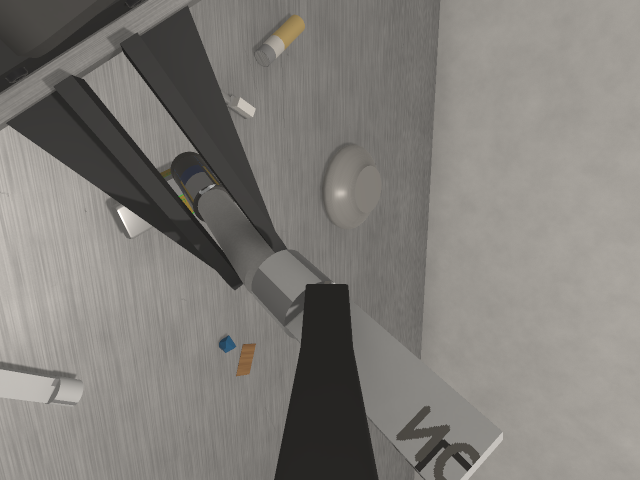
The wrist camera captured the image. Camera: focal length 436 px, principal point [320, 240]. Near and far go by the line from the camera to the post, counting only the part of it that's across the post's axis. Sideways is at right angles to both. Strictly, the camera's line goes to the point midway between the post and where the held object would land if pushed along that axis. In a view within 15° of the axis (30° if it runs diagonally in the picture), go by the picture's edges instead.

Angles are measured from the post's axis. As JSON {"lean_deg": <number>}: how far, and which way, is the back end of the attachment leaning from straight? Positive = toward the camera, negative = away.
{"lean_deg": -8}

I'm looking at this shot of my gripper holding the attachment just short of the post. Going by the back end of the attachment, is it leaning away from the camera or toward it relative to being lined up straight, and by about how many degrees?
Away from the camera, 8°

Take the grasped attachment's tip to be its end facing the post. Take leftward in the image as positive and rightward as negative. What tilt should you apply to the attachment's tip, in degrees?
-7°

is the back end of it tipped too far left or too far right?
right

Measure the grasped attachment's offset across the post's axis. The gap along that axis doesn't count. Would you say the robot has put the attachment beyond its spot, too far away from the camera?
No

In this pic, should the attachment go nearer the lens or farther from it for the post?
Farther

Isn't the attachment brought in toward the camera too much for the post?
Yes

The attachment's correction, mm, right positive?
-3.5 mm

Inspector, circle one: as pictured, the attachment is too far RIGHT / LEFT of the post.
Right
